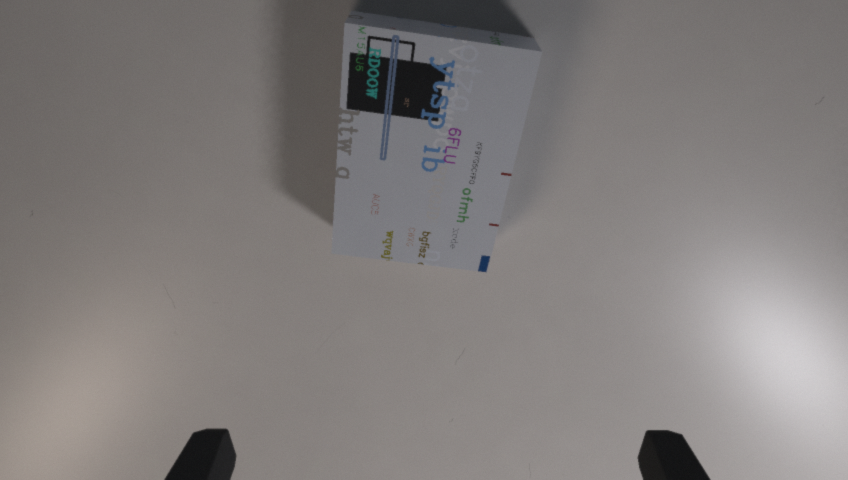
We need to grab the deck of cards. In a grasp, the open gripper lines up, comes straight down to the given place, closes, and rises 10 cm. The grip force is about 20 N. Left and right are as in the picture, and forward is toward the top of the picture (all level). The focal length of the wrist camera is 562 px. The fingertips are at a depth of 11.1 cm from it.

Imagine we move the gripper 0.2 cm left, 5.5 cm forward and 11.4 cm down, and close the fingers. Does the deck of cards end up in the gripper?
No.

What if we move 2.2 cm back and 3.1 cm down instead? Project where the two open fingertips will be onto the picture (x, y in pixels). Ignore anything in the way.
(282, 397) and (587, 398)
